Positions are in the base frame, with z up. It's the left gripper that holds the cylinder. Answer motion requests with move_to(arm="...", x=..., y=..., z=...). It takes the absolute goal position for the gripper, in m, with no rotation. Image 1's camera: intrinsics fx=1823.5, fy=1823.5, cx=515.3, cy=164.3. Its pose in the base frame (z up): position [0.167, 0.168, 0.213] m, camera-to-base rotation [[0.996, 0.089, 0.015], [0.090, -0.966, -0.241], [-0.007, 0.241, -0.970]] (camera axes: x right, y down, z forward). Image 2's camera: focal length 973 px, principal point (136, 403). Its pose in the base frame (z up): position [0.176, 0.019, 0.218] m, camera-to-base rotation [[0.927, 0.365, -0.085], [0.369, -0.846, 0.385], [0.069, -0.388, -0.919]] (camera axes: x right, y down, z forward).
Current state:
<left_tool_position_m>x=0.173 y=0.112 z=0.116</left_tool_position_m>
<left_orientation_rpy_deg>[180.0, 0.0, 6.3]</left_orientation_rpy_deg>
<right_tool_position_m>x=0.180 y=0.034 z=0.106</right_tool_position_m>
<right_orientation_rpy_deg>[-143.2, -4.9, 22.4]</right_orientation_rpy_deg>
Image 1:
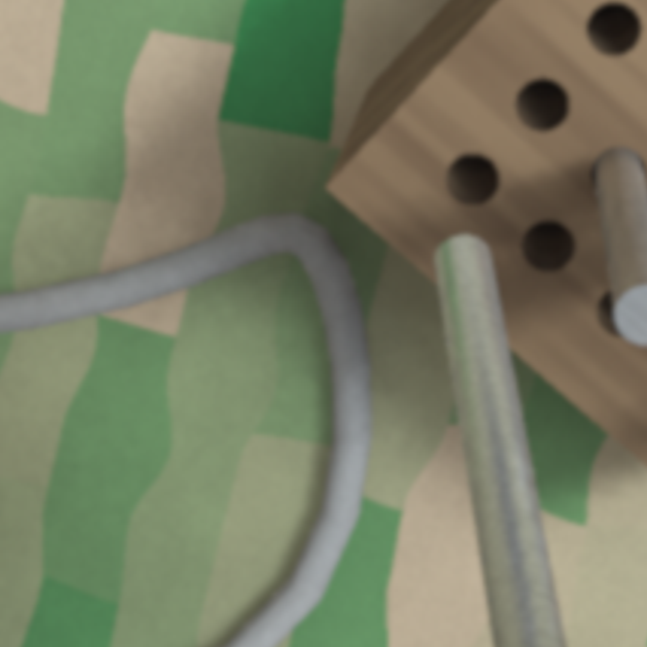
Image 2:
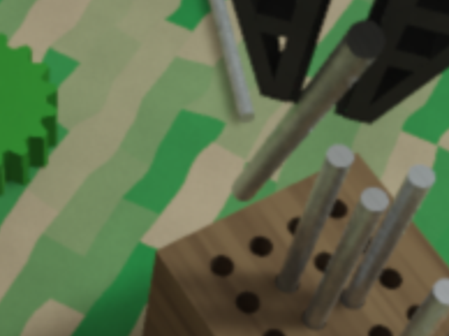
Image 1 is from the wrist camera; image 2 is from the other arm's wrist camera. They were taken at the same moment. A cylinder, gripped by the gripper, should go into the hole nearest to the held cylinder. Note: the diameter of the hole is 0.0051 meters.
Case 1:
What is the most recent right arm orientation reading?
[-143.2, -4.9, 22.4]
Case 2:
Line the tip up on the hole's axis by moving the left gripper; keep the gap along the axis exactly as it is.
move_to(arm="left", x=0.173, y=0.112, z=0.116)
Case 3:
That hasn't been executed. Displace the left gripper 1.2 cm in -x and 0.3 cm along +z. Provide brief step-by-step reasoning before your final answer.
Now at x=0.173 y=0.112 z=0.116
Move by x=-0.012 y=0.000 z=0.003
x: 0.173 - 0.012 = 0.161
y: 0.112 + 0.000 = 0.112
z: 0.116 + 0.003 = 0.119
So: move_to(arm="left", x=0.161, y=0.112, z=0.119)
